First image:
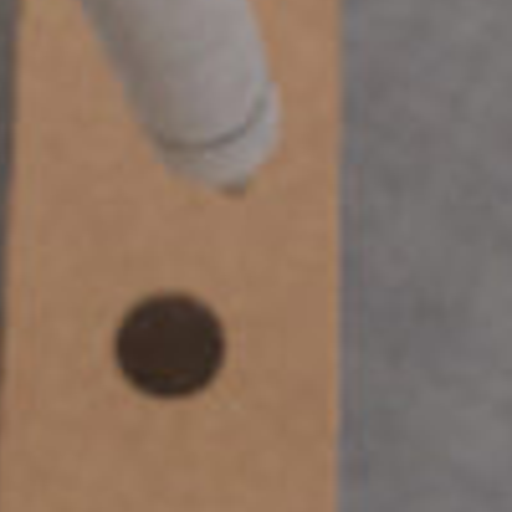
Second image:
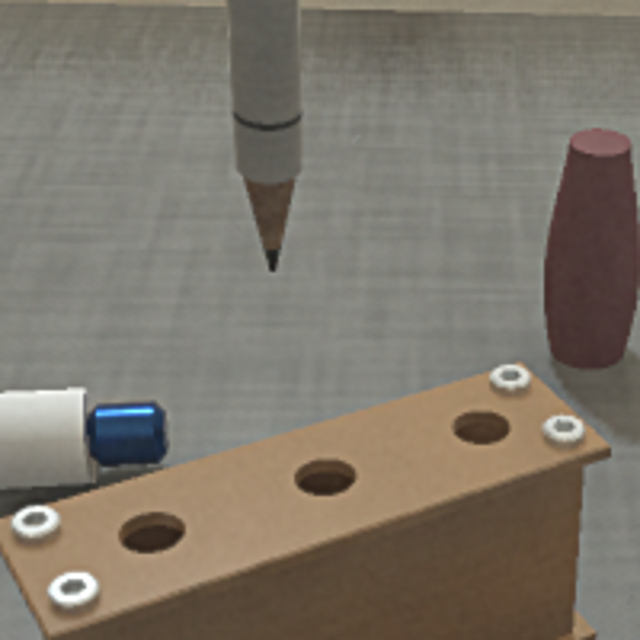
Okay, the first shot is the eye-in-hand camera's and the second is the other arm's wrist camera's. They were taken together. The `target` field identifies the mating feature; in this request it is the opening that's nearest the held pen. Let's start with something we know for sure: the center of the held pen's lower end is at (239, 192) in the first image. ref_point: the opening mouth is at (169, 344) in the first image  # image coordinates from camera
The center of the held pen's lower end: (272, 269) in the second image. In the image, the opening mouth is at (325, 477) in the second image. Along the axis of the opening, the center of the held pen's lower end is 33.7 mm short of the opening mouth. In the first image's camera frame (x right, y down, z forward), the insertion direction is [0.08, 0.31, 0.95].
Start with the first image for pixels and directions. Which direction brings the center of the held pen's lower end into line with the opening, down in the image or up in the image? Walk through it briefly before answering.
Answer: Leading end at (239, 192), opening at (169, 344)
Gap along the axis ≈ 33.7 mm
Pushed straight in, it lands at (234, 304)
Its miss has a component of 39.0 px up in the image
Scale that way ≈ 11.98 px/mm
Offset = 39.0 / 11.98 = 3.3 mm
So: down

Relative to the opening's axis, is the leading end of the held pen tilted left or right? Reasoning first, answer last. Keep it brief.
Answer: Leading end at (239, 192)
30 mm back along its center line: (184, 49)
If it were straight, that would be at (246, 51)
The difference has a component of 61.9 px left
At about 17.28 px/mm, that's 61.9 / 17.28 = 3.6 mm
Its top leans asin(3.6 / 30) = 7° that way, so its leading end points right
So: right

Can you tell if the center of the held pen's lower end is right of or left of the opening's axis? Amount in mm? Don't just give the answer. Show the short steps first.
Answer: Leading end at (239, 192), opening at (169, 344)
Gap along the axis ≈ 33.7 mm
Pushed straight in, it lands at (234, 304)
Its miss has a component of 66.0 px right
Scale that way ≈ 12.27 px/mm
Offset = 66.0 / 12.27 = 5.4 mm
So: right, 5.4 mm

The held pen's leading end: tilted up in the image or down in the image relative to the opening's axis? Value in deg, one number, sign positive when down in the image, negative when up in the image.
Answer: 1
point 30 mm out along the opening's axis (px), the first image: (163, 252)
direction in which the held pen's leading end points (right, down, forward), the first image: [0.20, 0.31, 0.93]
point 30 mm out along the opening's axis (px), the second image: (314, 304)
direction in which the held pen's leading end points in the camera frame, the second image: [-0.11, 0.71, 0.70]
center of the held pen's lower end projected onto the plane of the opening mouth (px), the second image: (289, 465)

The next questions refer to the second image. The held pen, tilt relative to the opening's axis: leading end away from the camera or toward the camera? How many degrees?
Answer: away, 6°

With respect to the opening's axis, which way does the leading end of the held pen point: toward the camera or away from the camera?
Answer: away
